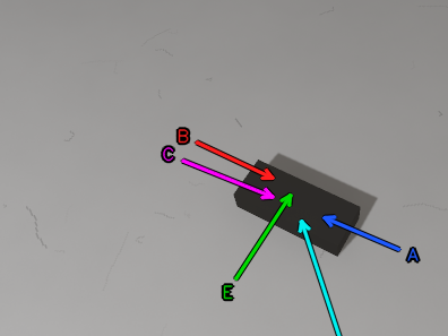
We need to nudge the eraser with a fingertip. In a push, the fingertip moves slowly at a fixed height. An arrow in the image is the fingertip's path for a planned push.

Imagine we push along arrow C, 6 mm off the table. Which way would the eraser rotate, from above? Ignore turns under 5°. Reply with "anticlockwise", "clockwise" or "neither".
neither
